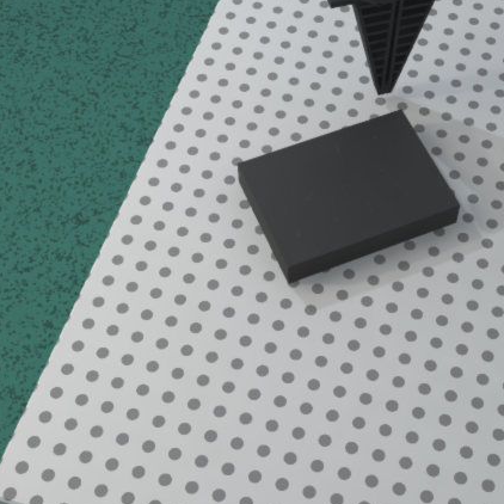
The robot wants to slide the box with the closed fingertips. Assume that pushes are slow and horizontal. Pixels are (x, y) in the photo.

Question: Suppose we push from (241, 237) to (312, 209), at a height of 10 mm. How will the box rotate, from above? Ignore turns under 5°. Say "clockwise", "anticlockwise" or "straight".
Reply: straight
